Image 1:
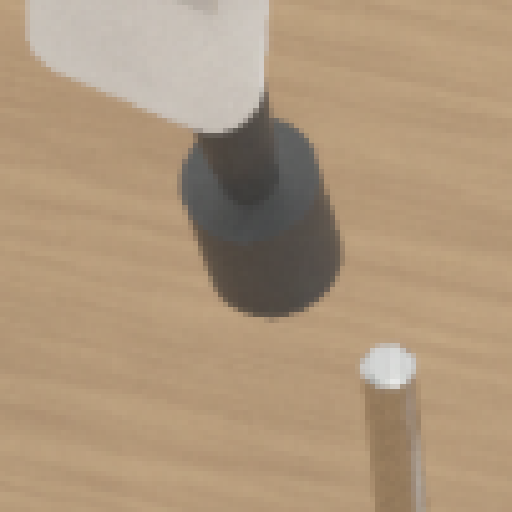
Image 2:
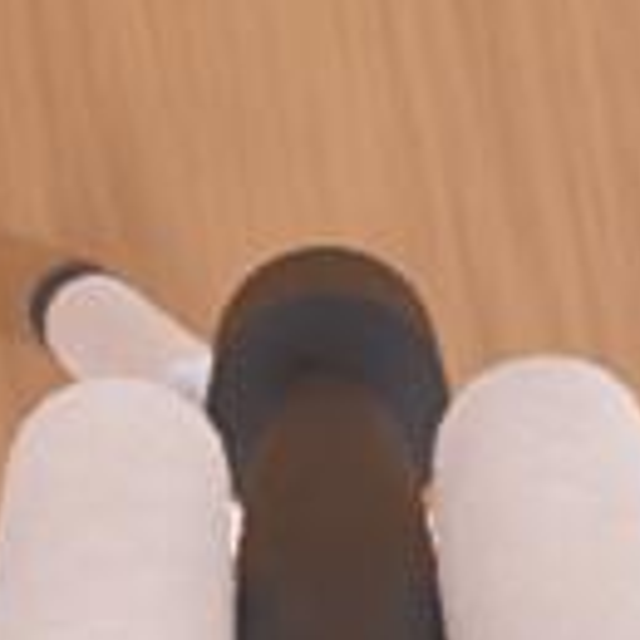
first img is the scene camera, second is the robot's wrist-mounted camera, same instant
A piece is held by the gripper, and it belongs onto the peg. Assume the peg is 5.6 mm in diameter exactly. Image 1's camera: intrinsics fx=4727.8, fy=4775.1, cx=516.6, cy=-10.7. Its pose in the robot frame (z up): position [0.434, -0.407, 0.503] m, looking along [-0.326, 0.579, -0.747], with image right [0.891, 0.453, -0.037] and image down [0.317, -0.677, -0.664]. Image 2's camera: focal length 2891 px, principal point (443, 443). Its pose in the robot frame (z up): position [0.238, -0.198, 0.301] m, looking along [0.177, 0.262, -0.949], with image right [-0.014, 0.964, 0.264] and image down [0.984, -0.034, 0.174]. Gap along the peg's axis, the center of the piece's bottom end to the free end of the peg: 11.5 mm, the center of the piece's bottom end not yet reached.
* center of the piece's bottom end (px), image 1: (275, 257)
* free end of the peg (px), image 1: (387, 362)
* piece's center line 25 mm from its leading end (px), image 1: (238, 142)
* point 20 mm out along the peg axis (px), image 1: (376, 239)
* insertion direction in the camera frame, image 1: [0.04, 0.66, 0.75]
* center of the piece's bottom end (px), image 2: (325, 356)
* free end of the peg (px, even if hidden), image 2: (295, 506)
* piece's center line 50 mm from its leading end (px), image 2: (336, 564)
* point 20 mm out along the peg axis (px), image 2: (367, 571)
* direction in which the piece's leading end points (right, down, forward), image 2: [-0.05, -0.22, 0.97]
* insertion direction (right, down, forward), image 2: [-0.26, -0.17, 0.95]
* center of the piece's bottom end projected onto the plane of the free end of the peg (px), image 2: (286, 330)
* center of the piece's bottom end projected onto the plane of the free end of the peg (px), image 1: (283, 327)
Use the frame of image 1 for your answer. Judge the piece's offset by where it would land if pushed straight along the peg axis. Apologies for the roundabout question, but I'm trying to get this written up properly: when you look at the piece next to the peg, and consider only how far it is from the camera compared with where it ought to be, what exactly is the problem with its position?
It's too far from the camera
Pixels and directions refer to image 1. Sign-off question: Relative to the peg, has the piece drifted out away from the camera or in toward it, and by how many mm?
Out away from the camera, 5.9 mm
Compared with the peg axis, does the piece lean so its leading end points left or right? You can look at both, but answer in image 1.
right
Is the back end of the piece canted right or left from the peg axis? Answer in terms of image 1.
left
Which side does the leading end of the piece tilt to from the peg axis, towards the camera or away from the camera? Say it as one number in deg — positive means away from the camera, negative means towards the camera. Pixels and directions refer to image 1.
12
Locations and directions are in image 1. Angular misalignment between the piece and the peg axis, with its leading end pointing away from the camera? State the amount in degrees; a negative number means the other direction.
12
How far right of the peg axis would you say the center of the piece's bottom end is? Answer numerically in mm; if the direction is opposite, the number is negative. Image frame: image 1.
-10.3
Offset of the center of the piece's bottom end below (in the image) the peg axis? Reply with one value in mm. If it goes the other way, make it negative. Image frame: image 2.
-11.8
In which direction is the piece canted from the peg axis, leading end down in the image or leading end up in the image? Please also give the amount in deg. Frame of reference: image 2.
up, 2 deg
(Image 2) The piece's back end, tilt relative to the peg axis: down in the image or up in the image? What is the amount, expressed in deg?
down, 2 deg
